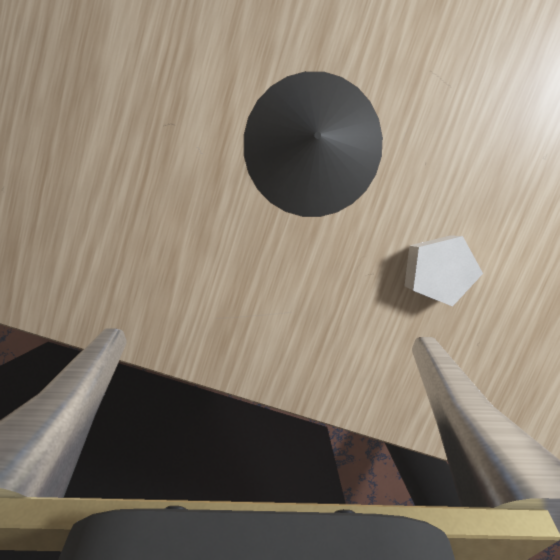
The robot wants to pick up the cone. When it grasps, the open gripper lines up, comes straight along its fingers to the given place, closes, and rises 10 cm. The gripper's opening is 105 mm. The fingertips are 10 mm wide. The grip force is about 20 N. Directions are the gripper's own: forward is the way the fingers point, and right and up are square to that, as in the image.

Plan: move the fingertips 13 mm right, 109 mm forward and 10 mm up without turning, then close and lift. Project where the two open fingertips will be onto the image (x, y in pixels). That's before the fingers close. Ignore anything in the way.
[209, 185] and [388, 190]

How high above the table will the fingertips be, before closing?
10 mm

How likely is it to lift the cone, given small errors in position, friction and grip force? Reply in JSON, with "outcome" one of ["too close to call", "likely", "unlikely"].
{"outcome": "unlikely"}

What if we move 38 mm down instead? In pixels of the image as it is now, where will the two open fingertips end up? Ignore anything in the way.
[147, 396] and [390, 403]

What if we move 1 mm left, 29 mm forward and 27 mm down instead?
[158, 328] and [379, 334]
